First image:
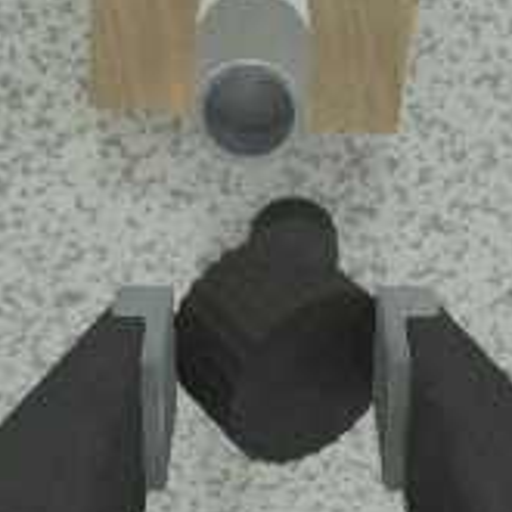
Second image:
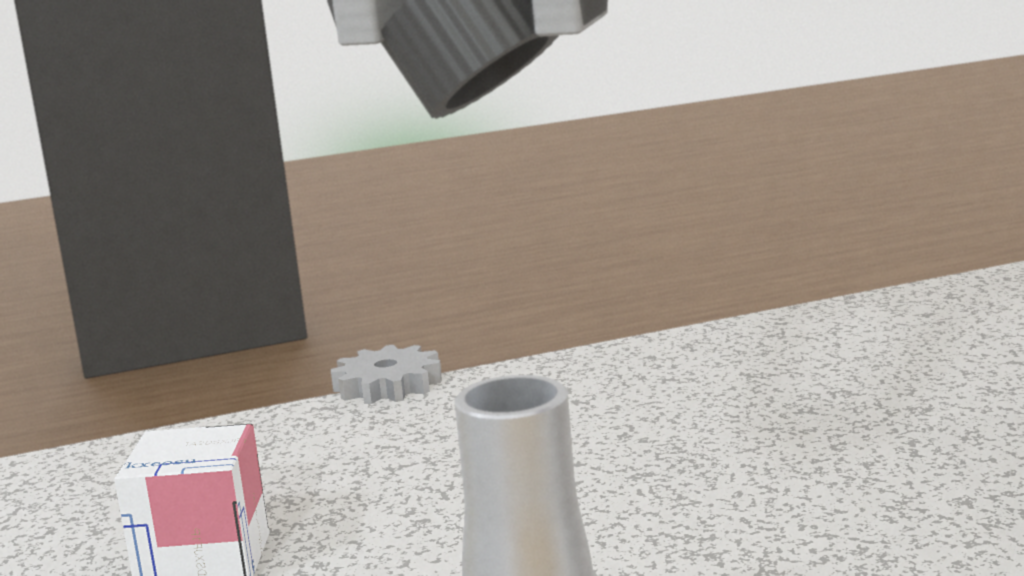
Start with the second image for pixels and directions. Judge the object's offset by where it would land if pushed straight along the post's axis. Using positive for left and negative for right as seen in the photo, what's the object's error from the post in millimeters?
-3 mm

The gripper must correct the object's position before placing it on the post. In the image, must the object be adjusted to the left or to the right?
To the left

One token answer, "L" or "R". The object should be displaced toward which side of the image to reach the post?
L

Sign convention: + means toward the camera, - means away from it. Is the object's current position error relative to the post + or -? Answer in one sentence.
The error is -.

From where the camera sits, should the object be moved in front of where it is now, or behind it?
in front

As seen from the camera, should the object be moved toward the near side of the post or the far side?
near

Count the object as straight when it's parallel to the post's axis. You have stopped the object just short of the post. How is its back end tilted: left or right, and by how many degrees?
Left, 29.0°

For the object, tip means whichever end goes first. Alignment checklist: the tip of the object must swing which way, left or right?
left

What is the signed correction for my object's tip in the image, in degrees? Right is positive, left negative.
-29.0°

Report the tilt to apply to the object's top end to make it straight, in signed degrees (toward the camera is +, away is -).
+19.6°

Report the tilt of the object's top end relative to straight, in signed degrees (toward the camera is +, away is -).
-19.6°
